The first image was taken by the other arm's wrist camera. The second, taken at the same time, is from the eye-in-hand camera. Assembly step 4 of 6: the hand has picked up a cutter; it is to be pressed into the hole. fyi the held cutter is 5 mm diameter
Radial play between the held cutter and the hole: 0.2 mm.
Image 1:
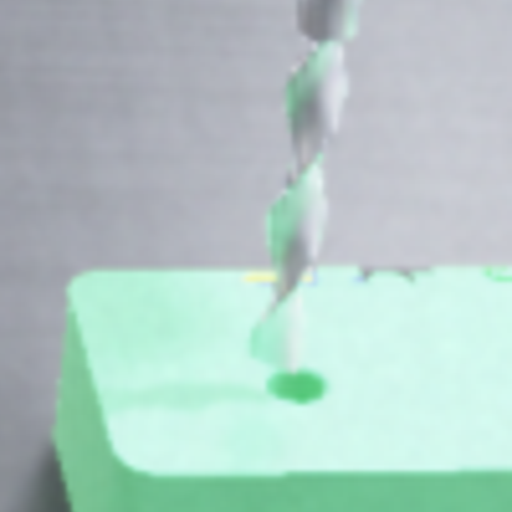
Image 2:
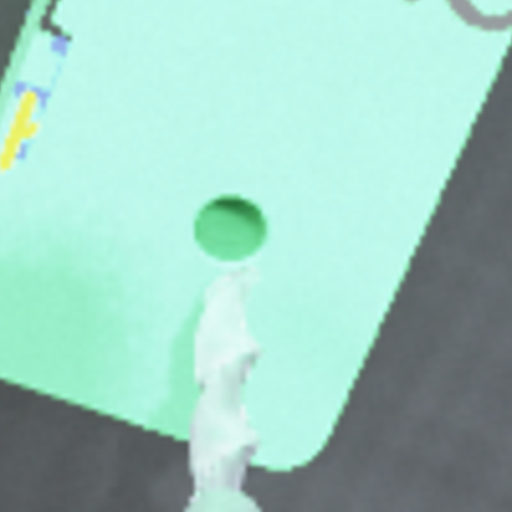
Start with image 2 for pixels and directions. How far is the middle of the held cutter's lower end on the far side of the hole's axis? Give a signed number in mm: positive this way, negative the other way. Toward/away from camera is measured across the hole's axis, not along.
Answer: +3
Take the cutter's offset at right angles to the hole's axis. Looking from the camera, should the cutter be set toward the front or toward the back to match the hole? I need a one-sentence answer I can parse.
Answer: It should be set toward the front.
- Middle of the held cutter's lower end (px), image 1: [273, 359]
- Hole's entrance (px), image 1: [296, 384]
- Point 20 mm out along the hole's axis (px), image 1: [327, 188]
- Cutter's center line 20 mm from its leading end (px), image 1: [304, 160]
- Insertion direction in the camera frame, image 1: [-0.07, 0.81, 0.58]
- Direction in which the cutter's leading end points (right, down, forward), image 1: [-0.07, 0.81, 0.58]
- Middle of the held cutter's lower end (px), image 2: [230, 287]
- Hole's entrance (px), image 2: [230, 231]
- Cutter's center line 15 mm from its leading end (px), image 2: [227, 386]
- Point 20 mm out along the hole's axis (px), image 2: [225, 361]
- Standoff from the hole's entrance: 3 mm
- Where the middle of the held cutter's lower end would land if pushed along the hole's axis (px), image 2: [231, 266]
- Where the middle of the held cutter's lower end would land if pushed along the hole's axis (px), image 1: [269, 391]
